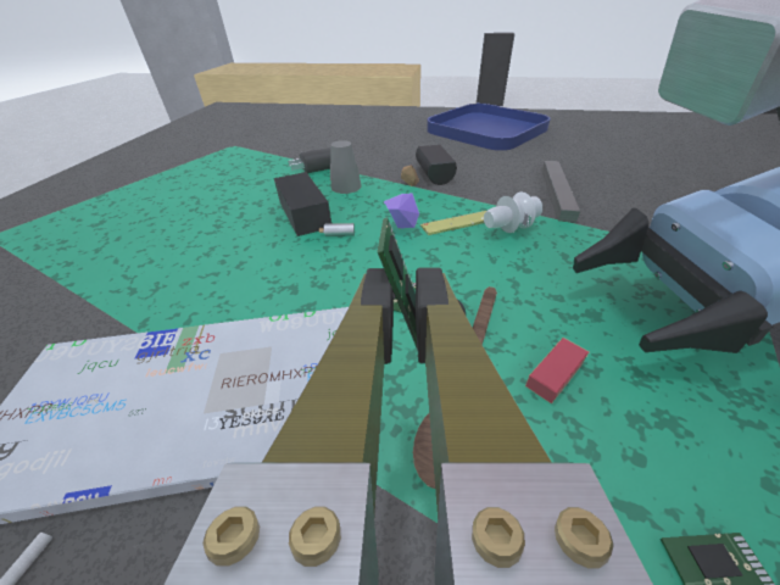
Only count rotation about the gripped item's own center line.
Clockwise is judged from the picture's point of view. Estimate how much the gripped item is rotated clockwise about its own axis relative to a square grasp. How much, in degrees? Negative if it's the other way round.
-18.8
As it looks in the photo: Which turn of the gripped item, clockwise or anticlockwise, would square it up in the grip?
clockwise
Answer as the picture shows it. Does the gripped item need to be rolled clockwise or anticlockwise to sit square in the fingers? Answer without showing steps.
clockwise
